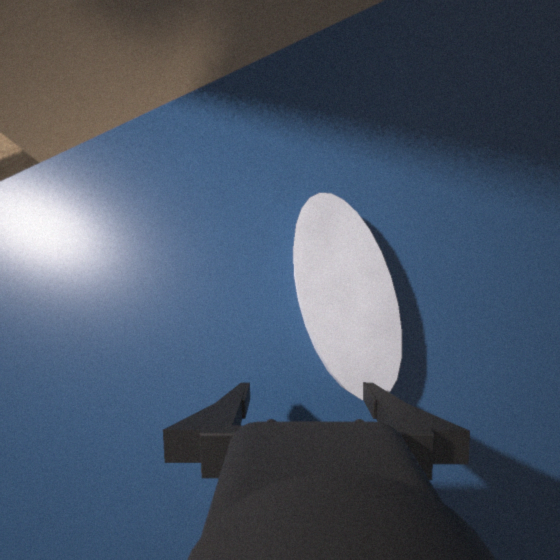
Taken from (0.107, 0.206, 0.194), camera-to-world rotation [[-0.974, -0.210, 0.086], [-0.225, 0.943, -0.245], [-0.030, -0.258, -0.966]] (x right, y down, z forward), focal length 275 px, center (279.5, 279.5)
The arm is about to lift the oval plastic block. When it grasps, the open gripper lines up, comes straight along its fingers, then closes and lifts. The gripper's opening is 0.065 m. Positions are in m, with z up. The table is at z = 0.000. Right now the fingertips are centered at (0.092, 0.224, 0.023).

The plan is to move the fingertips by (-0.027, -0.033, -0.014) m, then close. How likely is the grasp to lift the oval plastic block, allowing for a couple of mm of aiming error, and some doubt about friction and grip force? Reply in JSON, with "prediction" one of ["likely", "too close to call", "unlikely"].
{"prediction": "likely"}

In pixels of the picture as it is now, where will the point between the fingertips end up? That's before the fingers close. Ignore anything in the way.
(356, 344)

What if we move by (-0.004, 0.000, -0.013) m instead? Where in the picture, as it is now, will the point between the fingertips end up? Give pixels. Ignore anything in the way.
(311, 389)

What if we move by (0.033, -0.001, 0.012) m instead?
(248, 377)
